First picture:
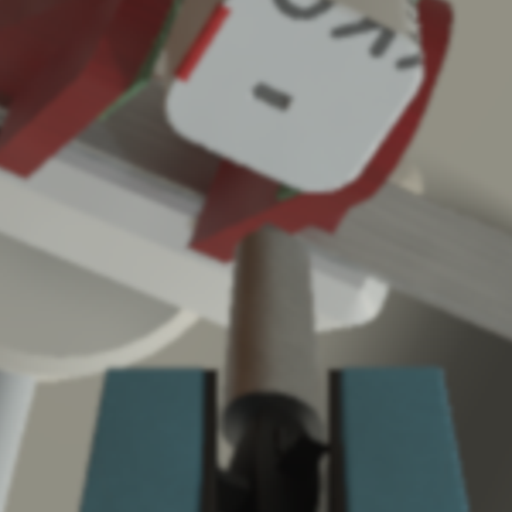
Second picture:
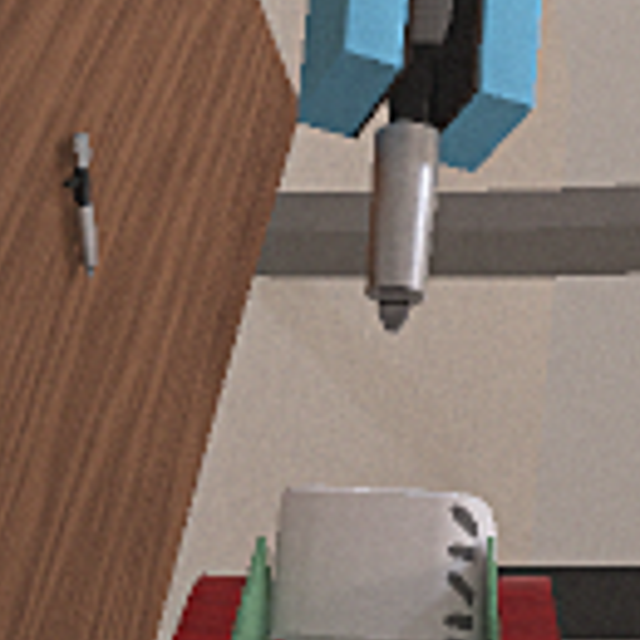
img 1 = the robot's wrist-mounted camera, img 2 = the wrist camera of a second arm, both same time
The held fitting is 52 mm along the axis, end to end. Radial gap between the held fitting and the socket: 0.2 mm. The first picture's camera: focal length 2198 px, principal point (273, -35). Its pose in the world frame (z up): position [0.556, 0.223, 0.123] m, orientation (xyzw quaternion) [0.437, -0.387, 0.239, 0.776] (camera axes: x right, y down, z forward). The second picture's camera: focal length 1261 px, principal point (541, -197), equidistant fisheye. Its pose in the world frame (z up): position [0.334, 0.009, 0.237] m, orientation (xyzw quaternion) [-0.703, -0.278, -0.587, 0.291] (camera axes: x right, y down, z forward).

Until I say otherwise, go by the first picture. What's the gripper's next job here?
It's lined up and straight, so push it straight in.

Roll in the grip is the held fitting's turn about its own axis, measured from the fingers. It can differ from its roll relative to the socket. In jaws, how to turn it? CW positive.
-29°

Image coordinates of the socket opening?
(271, 96)

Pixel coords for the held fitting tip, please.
(272, 228)

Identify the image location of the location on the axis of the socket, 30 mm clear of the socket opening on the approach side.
(273, 285)

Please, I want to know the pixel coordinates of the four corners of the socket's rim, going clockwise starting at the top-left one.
(258, 81), (294, 98), (284, 112), (248, 95)

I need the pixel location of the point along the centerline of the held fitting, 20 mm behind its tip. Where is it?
(272, 373)

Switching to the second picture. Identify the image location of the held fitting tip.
(392, 330)

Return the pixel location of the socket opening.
(377, 509)

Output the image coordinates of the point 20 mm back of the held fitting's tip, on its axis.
(404, 182)

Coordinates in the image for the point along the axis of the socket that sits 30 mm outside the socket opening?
(397, 266)

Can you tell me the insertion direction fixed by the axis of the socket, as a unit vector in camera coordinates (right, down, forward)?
[-0.02, 0.67, -0.74]

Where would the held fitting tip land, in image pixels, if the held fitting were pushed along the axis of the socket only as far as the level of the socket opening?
(377, 509)

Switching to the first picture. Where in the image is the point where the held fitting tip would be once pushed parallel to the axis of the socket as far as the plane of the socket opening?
(271, 97)

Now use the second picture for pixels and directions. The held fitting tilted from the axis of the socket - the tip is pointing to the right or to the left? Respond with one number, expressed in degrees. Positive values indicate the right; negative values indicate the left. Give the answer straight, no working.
0

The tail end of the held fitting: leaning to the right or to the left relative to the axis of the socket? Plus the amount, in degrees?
0°
